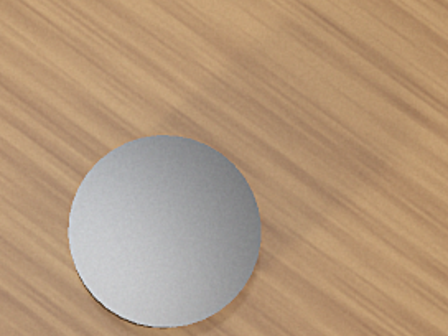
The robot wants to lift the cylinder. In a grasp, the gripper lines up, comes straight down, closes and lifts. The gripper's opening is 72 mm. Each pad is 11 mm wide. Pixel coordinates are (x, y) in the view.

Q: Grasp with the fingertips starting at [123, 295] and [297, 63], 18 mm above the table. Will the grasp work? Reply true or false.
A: false
